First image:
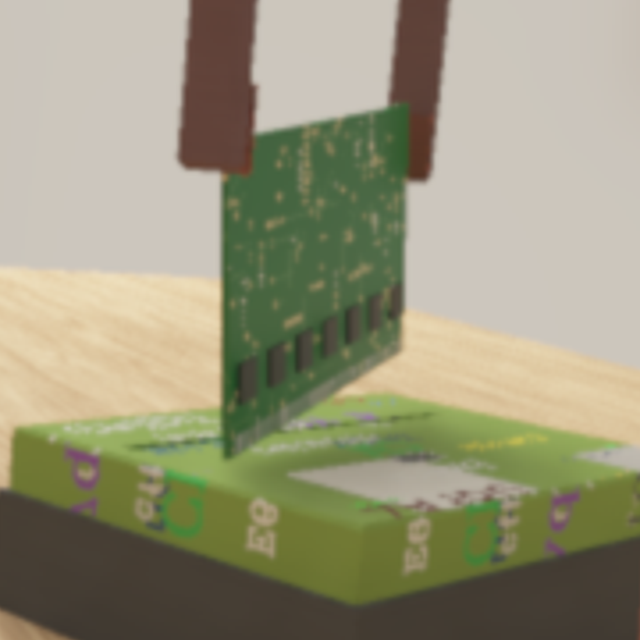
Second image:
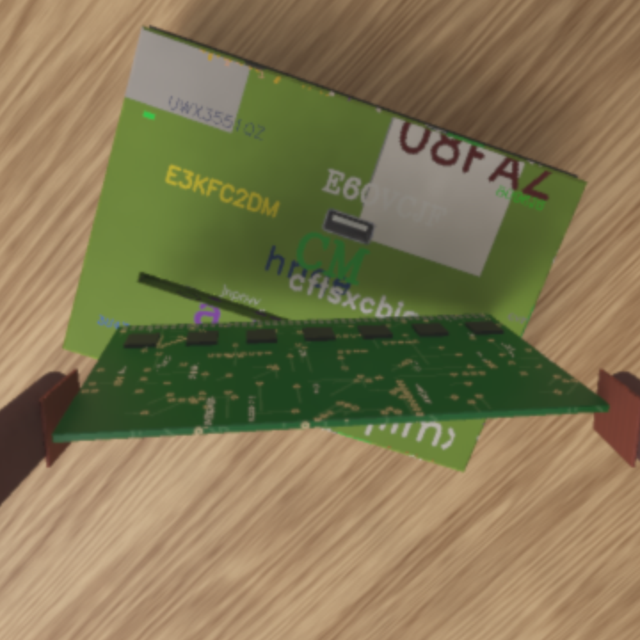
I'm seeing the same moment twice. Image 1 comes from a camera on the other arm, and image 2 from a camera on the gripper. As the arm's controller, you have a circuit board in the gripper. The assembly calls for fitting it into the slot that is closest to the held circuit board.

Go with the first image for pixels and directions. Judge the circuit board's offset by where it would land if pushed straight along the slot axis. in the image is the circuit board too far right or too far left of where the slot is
too far right

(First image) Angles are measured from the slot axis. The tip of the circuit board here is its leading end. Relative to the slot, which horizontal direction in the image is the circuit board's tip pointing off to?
Right

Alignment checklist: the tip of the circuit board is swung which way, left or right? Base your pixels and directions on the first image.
right

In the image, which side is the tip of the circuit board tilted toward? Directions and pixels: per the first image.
Right

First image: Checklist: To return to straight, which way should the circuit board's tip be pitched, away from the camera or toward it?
The tip should be pitched 6° toward the camera.

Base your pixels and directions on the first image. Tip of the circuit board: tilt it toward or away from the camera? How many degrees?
Toward, 6°

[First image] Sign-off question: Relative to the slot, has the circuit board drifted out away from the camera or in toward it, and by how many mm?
In toward the camera, 1.2 mm

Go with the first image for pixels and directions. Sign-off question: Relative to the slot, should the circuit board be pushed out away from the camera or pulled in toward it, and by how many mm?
Out away from the camera, 1.2 mm
